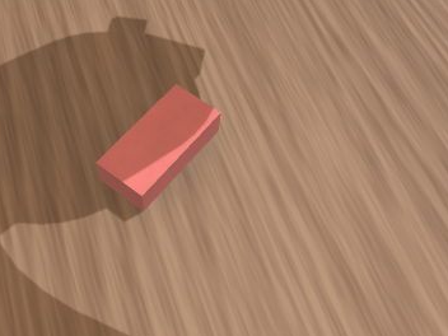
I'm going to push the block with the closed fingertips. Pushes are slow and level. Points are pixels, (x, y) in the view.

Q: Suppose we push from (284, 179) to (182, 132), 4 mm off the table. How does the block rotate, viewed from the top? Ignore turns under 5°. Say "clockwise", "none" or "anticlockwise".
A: anticlockwise
